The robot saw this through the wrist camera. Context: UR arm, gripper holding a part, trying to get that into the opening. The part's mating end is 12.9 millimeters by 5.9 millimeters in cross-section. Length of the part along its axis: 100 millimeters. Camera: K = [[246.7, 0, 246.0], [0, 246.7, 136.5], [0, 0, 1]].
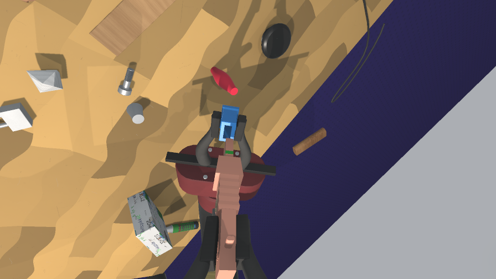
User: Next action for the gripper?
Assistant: Swing the part's rear end 3.5° left and 9.2° closer to the camera, pivoting on its tip. Shift the part 2.1 mm left and 4.2 mm closer to the camera. Then slide it straight in.
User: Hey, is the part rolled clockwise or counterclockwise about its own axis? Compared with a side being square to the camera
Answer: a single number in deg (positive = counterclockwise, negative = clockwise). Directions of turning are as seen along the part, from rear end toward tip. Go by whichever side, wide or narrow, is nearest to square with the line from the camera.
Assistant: -7.2
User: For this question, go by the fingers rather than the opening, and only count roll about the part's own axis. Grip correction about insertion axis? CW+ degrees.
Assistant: -12.8°
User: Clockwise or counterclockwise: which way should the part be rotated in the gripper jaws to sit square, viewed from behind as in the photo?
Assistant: Counterclockwise
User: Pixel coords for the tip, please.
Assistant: (228, 143)
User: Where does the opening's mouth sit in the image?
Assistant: (227, 132)
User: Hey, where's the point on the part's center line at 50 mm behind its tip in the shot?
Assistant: (227, 195)
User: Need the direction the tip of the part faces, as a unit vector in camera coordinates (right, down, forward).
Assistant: [-0.04, -0.67, 0.74]
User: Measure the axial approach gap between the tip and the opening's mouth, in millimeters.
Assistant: 10.7 mm
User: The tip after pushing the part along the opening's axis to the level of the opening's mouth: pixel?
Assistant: (229, 136)
